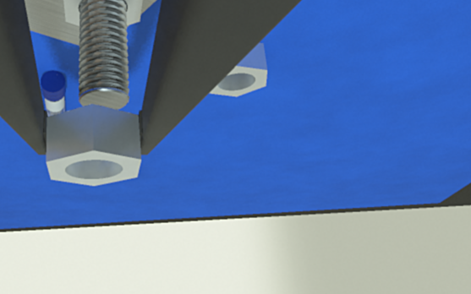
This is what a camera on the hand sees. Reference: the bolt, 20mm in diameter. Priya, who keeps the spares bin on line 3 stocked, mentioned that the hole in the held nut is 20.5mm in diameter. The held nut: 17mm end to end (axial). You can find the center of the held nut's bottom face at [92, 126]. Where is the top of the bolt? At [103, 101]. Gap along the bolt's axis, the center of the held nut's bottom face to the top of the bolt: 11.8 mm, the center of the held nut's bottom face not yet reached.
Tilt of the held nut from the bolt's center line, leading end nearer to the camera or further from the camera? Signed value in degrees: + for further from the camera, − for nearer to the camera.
1
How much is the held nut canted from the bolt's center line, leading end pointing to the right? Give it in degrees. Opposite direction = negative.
-1
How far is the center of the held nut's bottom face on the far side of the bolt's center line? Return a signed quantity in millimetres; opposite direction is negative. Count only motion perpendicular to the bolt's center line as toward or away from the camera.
-3.5
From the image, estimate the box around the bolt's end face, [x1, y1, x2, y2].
[80, 90, 127, 111]
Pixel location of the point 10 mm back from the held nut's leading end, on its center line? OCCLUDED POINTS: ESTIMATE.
[93, 151]
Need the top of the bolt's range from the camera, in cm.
18.7 cm
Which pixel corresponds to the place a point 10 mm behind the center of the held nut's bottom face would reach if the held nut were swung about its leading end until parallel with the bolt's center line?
[92, 151]
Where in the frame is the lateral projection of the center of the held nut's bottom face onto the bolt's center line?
[104, 130]
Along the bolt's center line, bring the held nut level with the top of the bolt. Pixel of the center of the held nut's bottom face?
[92, 97]
